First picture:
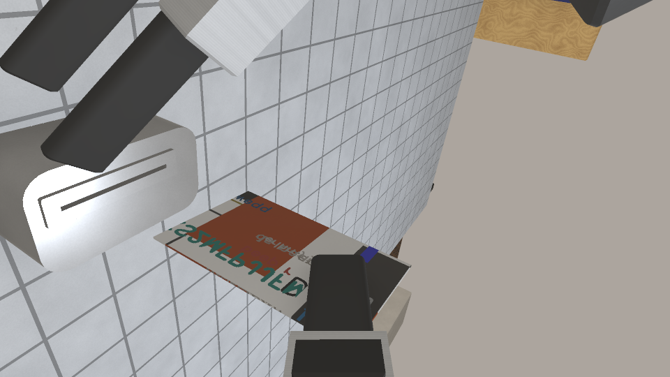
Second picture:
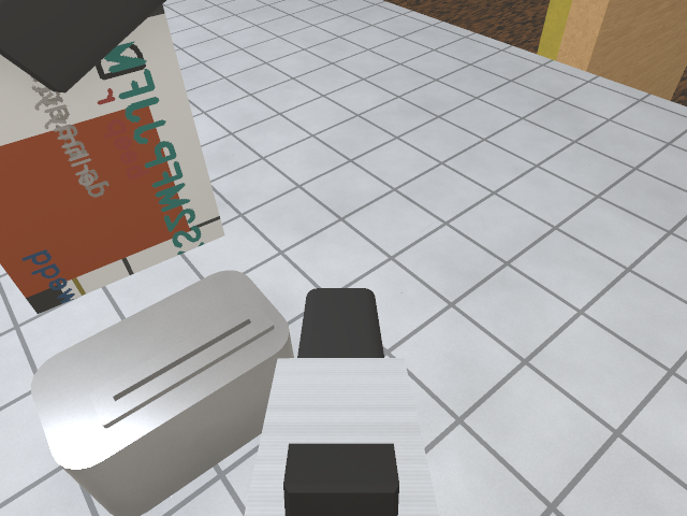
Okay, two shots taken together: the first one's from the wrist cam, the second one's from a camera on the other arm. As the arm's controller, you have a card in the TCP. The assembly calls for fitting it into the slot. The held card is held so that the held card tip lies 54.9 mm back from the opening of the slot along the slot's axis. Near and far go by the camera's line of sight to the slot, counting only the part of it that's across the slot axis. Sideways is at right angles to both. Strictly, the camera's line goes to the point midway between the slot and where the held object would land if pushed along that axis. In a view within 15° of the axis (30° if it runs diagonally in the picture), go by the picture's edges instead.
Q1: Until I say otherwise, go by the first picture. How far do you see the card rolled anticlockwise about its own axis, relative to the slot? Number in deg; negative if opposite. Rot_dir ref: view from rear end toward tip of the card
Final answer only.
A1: -4
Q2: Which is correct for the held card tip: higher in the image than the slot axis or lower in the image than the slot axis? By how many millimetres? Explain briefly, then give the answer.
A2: Tip at (206, 211), slot at (119, 185)
Gap along the axis ≈ 54.9 mm
Pushed straight in, it lands at (123, 169)
Its miss has a component of 15.7 px toward the top of the picture
Scale that way ≈ 2.11 px/mm
Offset = 15.7 / 2.11 = 7.4 mm
So: 7.4 mm higher
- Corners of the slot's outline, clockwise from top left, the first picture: (60, 206), (166, 163), (166, 167), (61, 211)
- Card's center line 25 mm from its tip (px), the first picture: (251, 234)
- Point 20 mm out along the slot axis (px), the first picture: (147, 199)
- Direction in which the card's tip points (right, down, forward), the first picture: [-0.86, -0.35, 0.38]
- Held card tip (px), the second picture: (137, 271)
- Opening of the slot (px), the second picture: (186, 357)
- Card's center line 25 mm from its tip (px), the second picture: (105, 203)
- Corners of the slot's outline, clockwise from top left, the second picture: (112, 396), (248, 318), (251, 322), (115, 401)
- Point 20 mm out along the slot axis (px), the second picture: (171, 324)
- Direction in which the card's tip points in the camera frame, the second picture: [0.04, 0.71, 0.70]
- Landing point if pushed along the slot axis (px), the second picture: (186, 375)
